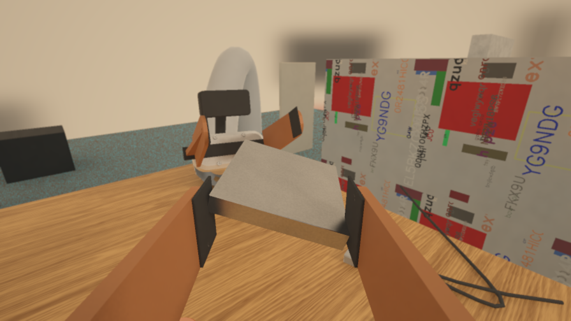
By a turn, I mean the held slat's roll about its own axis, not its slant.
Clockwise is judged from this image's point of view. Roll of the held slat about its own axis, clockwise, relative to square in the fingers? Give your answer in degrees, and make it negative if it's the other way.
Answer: +16
